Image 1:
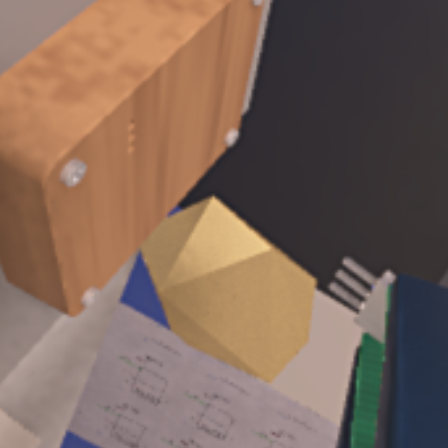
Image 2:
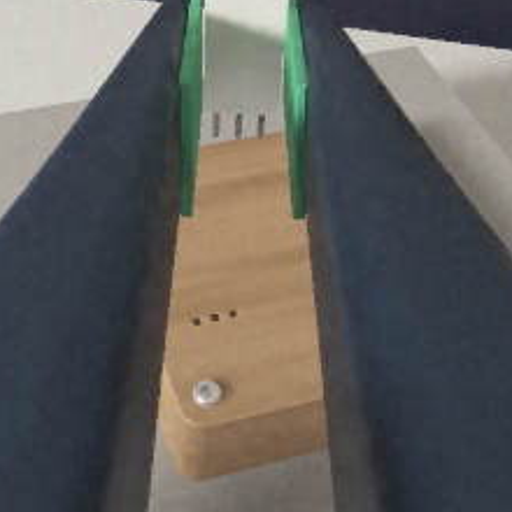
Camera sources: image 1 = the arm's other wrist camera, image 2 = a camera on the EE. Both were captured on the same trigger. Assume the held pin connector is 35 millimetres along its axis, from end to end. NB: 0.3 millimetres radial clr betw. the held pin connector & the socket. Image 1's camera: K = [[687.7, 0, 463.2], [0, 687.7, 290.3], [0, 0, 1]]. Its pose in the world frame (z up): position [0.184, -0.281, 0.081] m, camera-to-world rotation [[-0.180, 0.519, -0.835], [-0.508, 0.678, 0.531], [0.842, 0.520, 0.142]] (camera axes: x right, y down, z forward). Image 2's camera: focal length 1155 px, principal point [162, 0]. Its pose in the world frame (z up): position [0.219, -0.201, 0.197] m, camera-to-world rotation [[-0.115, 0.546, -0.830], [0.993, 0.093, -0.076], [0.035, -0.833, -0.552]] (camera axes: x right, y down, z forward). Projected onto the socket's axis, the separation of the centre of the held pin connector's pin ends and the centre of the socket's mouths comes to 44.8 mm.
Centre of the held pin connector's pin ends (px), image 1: [337, 272]
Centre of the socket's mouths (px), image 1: [131, 136]
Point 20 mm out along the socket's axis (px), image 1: [228, 194]
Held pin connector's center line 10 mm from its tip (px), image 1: [379, 303]
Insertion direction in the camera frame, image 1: [-0.84, -0.52, -0.14]
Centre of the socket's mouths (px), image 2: [216, 316]
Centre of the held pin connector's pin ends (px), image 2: [237, 135]
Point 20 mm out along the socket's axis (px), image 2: [223, 237]
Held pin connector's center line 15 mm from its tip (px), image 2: [241, 71]
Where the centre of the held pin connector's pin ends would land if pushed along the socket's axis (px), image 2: [220, 326]
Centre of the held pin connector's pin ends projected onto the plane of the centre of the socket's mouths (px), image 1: [124, 143]
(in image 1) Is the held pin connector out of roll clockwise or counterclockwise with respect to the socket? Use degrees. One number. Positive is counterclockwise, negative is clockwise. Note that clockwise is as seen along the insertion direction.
-21
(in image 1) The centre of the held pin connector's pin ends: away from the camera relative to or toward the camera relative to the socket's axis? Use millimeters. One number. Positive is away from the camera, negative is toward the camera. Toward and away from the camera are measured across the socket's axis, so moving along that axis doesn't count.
-1.1
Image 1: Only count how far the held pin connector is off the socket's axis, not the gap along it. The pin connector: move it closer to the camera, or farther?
Farther
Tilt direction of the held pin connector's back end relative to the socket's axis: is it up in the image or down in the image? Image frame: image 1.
Down
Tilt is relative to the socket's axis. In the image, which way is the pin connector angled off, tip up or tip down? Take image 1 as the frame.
Tip up
